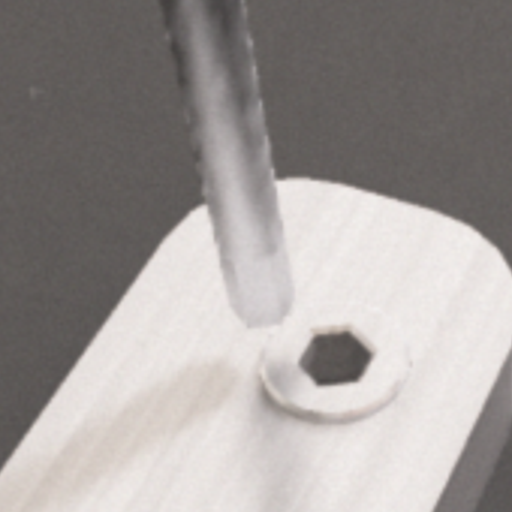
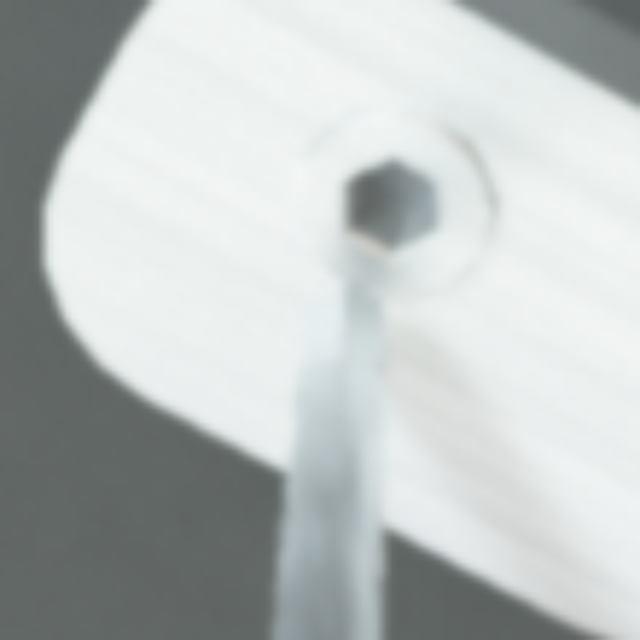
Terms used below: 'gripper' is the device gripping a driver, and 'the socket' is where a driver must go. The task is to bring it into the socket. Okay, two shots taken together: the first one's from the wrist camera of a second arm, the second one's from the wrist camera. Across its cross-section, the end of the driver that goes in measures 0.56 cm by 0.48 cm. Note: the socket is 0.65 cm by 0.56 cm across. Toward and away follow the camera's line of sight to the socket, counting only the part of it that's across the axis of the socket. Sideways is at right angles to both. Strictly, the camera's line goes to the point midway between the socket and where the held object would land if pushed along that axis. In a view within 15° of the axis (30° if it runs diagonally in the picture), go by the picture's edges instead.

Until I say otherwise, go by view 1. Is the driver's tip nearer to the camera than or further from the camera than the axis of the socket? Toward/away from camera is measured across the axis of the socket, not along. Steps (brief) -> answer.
View 1: tip at [263, 305], socket at [334, 355]
View 2: tip at [346, 320], socket at [392, 209]
Let g be the gap along the axis, d the offset away from view 1's camera, and s the offset to the right in view 1
s ≈ -5.5 mm
In view 1 it looks 4.7 mm out along the axis: 0.63 g + 0.78 d + 0.02 s = 4.7
In view 2 it looks -0.3 mm across the axis (right is positive): -0.94 d - 0.33 s = -0.3
Solving: g = 4.8 mm, d = 2.3 mm
=> Further
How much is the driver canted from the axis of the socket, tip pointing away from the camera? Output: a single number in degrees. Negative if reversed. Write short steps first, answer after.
Tip at [263, 305]
30 mm back along its center line: [215, 69]
If it were straight, that would be at [231, 33]
The difference has a component of 31.9 px nearer to the camera
At about 9.12 px/mm, that's 31.9 / 9.12 = 3.5 mm
Its rear end leans asin(3.5 / 30) = 7° that way, so its tip points further from the camera
=> 7
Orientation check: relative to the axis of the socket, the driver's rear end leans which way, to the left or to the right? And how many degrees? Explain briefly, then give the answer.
Tip at [263, 305]
30 mm back along its center line: [215, 69]
If it were straight, that would be at [231, 33]
The difference has a component of 18.2 px to the left
At about 14.08 px/mm, that's 18.2 / 14.08 = 1.3 mm
Its rear end leans asin(1.3 / 30) = 2° that way, so its tip points to the right
=> 2 degrees left
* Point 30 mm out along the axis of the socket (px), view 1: [313, 95]
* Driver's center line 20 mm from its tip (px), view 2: [336, 484]
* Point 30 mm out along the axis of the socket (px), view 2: [315, 425]
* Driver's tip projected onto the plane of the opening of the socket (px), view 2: [358, 289]
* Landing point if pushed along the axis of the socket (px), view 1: [267, 341]
